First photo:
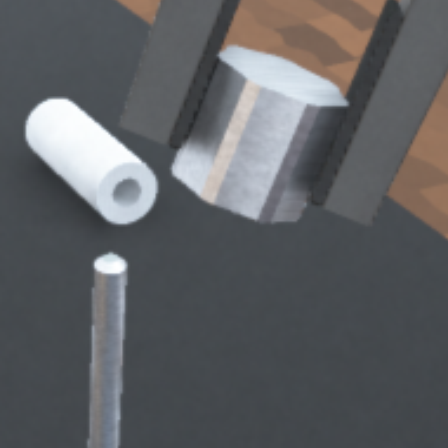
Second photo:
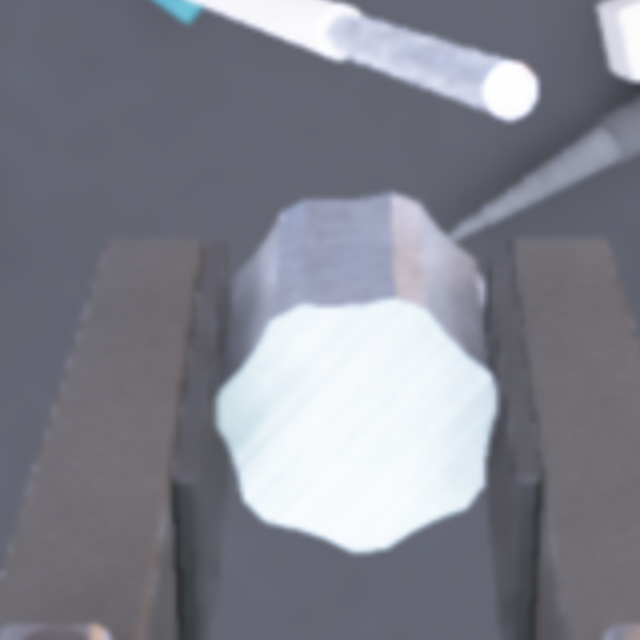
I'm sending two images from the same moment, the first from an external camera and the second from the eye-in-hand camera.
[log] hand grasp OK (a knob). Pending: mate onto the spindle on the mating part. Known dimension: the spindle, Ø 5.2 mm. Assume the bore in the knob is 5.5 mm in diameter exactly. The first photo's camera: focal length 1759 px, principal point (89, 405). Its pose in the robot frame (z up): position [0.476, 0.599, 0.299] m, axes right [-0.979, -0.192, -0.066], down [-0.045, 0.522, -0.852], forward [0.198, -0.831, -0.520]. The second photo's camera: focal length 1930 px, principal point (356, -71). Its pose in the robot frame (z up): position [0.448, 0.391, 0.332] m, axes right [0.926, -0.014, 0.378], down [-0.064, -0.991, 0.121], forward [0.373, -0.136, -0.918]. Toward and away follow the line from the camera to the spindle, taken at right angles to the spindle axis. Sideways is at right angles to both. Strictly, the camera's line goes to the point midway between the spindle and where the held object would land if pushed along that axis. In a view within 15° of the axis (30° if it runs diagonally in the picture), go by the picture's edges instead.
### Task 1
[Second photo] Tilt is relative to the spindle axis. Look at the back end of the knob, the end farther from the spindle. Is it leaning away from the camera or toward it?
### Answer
Toward it

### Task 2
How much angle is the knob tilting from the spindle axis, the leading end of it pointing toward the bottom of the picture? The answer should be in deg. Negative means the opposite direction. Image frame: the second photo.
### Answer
-19.5

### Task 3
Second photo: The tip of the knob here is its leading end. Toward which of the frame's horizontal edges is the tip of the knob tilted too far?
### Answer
Toward the top edge

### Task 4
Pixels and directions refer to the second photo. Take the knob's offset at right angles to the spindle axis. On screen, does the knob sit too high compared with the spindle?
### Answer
No

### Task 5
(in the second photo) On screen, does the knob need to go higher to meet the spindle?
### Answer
Yes

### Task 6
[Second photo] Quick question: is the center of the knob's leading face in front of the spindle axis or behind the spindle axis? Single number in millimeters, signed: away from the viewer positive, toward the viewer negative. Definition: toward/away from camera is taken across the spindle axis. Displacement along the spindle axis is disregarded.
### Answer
-5

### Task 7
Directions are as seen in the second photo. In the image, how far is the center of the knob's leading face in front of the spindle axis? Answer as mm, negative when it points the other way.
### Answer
5

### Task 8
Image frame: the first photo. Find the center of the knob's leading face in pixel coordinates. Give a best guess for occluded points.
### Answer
(235, 192)

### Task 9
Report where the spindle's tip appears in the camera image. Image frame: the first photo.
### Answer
(110, 258)

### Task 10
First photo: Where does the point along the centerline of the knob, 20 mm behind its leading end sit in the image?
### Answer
(281, 82)

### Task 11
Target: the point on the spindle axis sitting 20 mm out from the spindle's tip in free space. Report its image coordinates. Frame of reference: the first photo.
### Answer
(114, 149)

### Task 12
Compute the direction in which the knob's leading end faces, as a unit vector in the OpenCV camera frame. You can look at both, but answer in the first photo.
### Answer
[-0.33, 0.84, 0.44]

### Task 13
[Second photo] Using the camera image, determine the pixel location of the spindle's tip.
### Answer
(515, 92)

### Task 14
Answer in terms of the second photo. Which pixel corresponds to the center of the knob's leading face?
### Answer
(358, 305)

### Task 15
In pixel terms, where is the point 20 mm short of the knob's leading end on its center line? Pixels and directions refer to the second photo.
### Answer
(358, 419)

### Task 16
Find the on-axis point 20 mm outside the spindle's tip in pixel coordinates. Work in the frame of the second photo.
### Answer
(598, 121)

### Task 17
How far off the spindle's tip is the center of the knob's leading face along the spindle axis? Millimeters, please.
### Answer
5 mm

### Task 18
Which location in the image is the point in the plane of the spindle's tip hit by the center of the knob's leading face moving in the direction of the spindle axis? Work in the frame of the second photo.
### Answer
(344, 293)

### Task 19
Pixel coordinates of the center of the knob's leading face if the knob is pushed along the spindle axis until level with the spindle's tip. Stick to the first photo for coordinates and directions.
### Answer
(233, 216)

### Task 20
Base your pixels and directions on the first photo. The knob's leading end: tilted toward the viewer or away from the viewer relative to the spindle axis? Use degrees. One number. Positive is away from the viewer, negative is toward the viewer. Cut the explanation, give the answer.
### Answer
-11.2
